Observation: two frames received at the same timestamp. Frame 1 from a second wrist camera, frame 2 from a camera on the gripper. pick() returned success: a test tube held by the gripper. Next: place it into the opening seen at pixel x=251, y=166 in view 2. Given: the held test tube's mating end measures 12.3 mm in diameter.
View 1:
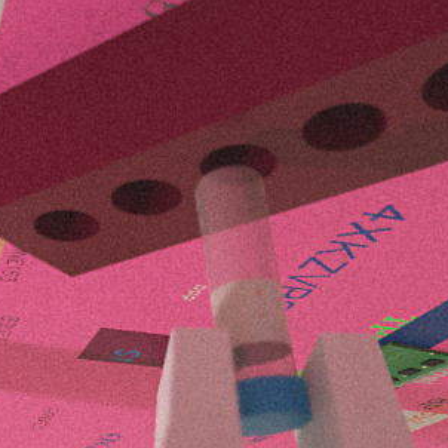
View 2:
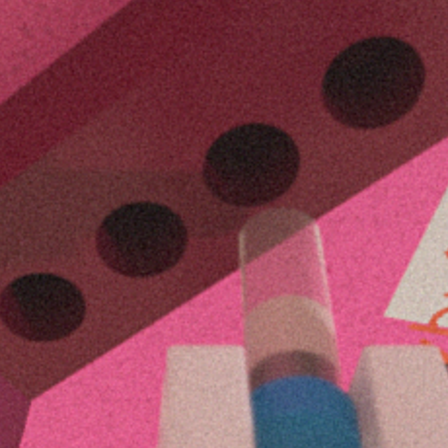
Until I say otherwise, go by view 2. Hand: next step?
Tilt the test tube's tail end 5° right, pivoting on its leading end. Move the test tube 1.4 mm left and 8.4 mm closer to the camera. Then slide it straight in.
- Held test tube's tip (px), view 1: [228, 182]
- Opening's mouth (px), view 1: [238, 165]
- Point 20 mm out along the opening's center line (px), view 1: [243, 256]
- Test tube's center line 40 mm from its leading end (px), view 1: [261, 388]
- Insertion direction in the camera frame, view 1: [0.01, -0.92, 0.39]
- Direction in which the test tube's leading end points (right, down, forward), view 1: [-0.08, -0.91, 0.40]
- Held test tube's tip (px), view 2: [279, 237]
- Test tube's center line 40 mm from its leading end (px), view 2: [296, 419]
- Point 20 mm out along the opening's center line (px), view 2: [269, 238]
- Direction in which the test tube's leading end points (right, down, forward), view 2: [0.09, -0.62, 0.78]
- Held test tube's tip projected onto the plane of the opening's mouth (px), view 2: [271, 207]
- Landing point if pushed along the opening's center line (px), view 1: [225, 143]
